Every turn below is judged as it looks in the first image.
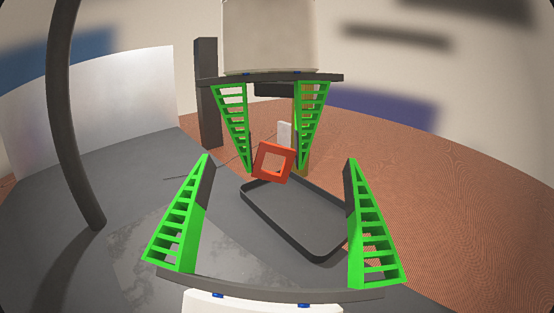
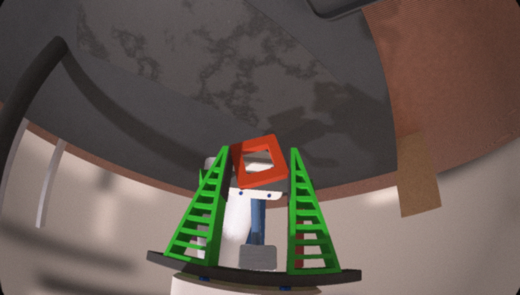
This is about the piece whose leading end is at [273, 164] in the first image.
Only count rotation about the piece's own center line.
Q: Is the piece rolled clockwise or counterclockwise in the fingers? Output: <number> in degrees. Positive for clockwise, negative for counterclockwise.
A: 19

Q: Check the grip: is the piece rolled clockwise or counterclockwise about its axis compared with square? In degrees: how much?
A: 19° clockwise

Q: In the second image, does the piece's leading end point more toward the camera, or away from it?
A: Away
